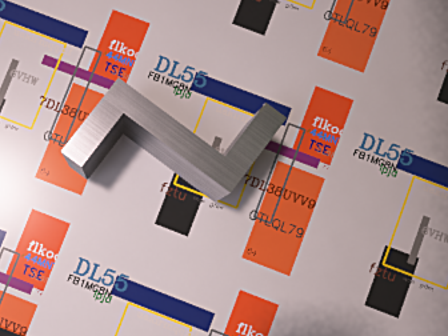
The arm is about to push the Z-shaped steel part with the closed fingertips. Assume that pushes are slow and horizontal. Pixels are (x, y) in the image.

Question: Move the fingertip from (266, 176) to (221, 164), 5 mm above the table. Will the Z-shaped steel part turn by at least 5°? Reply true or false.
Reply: false
